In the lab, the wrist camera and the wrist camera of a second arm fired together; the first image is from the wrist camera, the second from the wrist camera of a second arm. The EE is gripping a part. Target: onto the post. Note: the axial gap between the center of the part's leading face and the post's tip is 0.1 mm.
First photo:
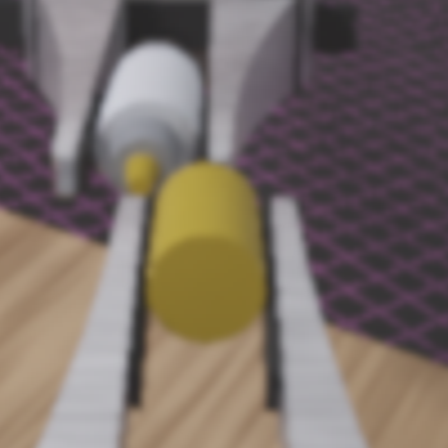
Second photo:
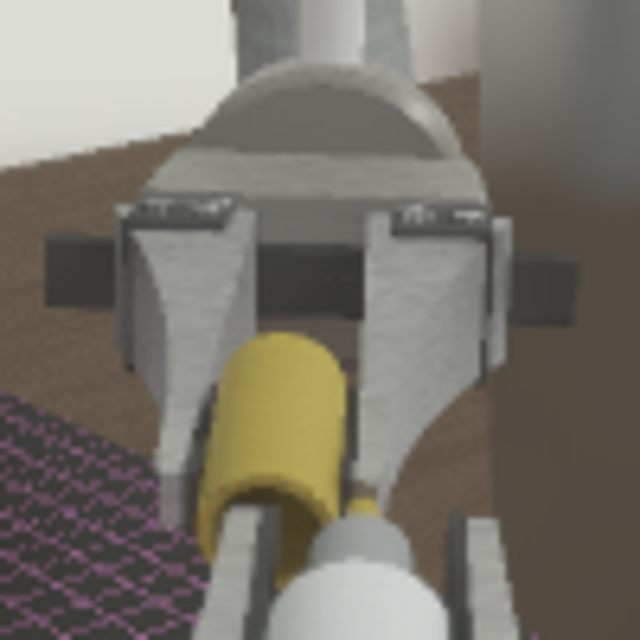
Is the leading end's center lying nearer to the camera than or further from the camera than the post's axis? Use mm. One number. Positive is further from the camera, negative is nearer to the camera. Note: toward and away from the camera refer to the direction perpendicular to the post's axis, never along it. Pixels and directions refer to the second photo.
4.0
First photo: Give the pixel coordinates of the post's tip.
(139, 187)
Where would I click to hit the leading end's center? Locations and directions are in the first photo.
(207, 210)
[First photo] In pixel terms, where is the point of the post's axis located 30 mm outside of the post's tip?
(126, 259)
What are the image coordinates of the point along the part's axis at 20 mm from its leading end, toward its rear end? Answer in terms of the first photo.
(206, 258)
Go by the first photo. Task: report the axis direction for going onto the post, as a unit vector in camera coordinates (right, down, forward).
[0.01, -0.33, 0.94]
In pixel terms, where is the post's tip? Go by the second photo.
(362, 511)
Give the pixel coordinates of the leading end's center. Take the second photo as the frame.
(265, 534)
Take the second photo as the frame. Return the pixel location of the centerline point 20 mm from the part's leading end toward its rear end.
(277, 436)
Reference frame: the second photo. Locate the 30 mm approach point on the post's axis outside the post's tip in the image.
(367, 371)
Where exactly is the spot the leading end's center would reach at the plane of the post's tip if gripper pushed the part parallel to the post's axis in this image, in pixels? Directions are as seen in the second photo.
(265, 534)
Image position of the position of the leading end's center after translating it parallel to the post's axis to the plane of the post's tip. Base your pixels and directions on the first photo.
(207, 210)
